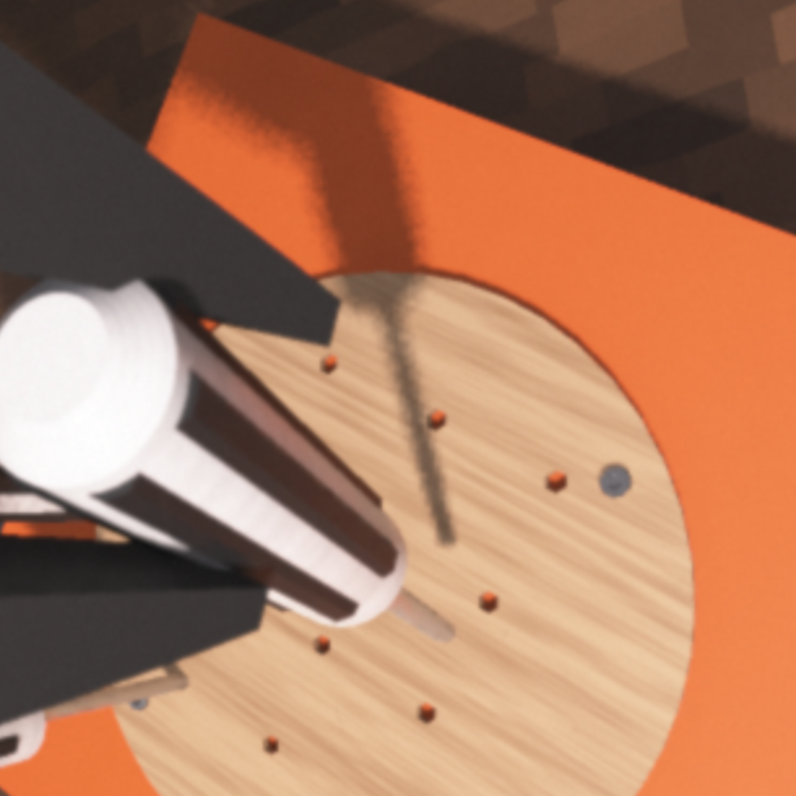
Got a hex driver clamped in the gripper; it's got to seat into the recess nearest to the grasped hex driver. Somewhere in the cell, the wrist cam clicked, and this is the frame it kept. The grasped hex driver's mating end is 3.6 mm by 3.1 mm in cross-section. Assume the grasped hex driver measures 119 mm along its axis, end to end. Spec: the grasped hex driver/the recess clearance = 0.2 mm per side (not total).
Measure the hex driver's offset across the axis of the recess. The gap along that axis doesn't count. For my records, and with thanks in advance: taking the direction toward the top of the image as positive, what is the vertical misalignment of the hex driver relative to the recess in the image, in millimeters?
-3.3 mm

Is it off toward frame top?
No

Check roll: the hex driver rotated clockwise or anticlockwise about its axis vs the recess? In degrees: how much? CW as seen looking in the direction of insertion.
Unclear from this view: somewhere between 9° clockwise and 21° anticlockwise. I'd look again from closer, or from another side.

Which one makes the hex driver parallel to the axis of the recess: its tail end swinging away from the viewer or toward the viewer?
away

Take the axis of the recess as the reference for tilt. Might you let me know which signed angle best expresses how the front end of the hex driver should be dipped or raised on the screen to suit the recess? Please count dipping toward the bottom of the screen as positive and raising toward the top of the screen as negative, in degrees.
-11°

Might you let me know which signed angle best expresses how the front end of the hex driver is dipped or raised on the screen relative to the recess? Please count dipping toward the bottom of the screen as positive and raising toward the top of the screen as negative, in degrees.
+11°

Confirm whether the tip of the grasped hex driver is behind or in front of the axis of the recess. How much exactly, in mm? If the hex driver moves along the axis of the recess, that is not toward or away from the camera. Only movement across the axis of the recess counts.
1.3 mm in front

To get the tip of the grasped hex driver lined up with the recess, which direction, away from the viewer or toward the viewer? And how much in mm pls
1.3 mm away

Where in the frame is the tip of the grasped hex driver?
(445, 632)

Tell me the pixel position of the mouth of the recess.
(488, 602)

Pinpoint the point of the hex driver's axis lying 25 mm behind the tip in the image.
(407, 607)

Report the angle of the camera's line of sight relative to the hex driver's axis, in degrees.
14

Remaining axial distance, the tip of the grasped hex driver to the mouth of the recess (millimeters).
26.6 mm

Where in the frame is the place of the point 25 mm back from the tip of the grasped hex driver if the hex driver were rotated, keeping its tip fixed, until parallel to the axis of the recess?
(379, 649)

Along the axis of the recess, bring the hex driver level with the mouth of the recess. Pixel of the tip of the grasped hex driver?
(499, 618)

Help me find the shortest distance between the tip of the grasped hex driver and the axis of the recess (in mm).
3.5

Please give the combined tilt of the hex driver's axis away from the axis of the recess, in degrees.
16
